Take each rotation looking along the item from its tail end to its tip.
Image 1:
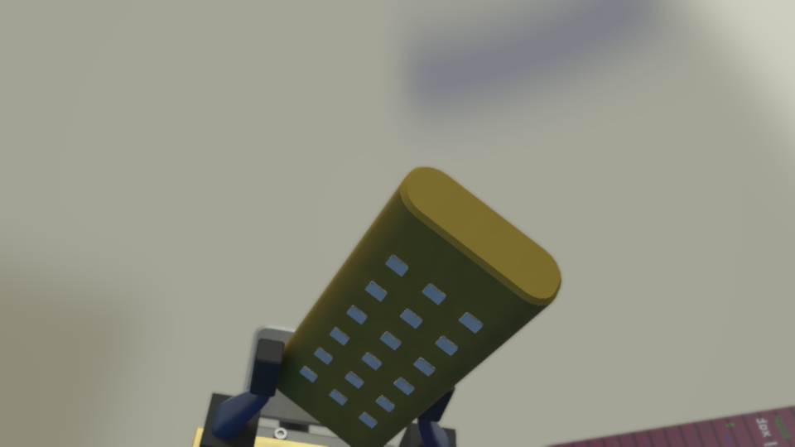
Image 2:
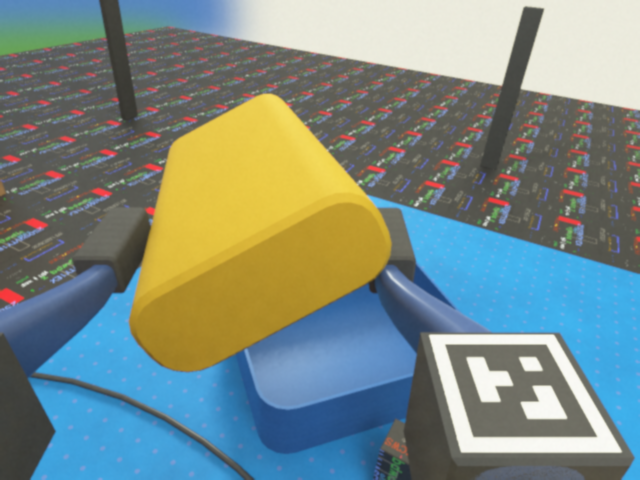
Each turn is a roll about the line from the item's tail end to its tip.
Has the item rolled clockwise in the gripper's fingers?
No

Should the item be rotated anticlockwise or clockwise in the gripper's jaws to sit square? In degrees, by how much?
25 degrees clockwise
